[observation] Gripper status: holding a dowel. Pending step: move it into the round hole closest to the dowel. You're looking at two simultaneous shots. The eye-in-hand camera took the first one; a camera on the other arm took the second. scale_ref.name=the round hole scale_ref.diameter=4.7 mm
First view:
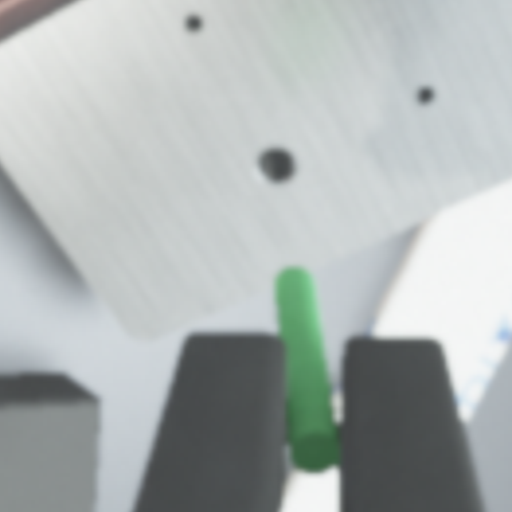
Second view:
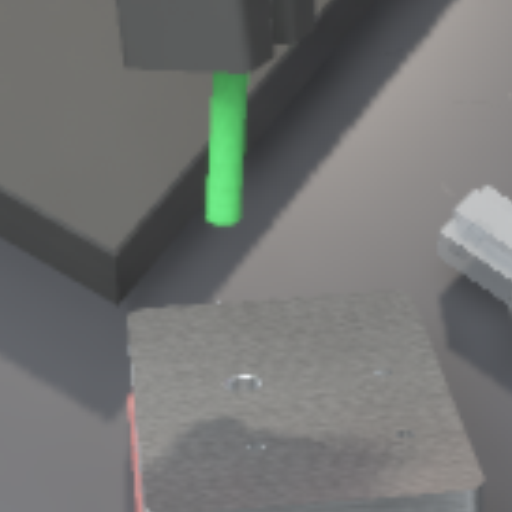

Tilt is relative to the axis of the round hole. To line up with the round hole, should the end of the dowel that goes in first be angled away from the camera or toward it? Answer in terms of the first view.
toward
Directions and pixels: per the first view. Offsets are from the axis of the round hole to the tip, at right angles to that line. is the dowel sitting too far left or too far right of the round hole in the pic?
too far right
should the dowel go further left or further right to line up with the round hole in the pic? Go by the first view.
further left
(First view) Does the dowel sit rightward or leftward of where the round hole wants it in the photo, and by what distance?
Rightward, 2.3 mm
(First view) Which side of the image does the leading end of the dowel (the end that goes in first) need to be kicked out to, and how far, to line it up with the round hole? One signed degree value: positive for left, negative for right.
-3°
